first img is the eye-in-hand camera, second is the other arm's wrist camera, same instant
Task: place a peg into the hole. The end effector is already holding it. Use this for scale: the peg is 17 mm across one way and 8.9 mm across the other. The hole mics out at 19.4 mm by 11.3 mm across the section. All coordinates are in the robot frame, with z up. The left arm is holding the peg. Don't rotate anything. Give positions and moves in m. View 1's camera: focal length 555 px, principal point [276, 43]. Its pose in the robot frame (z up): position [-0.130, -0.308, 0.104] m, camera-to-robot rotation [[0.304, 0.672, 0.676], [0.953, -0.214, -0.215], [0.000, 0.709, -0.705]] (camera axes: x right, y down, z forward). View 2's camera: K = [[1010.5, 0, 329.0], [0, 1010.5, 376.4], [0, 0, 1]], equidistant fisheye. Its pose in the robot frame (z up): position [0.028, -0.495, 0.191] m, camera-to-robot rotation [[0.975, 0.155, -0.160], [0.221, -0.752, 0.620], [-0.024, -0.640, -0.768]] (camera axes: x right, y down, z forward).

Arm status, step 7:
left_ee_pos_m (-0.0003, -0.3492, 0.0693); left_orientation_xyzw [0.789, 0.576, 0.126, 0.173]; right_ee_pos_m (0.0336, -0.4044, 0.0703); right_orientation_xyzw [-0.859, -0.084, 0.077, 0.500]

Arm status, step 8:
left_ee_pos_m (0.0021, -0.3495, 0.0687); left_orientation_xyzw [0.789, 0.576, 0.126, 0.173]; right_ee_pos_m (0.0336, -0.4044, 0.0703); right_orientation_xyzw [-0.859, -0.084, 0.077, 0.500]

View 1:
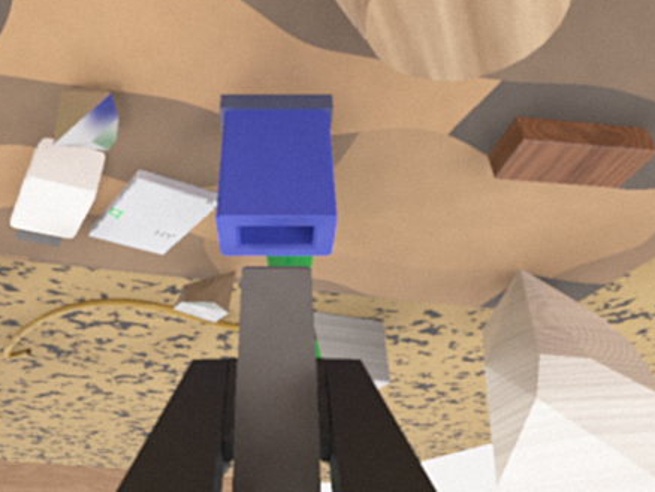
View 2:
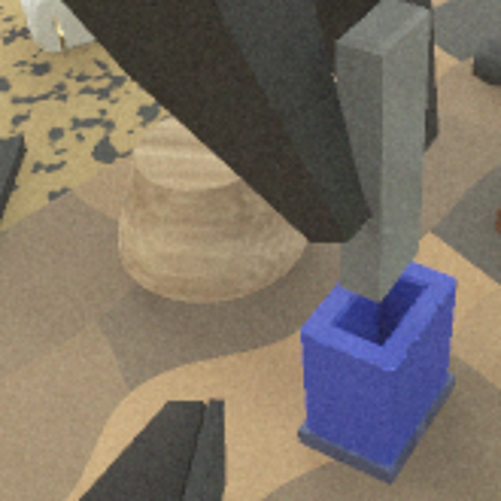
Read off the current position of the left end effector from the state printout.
(0.0021, -0.3495, 0.0687)
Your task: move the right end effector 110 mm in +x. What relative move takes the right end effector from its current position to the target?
(0.1100, 0.0000, 0.0000)
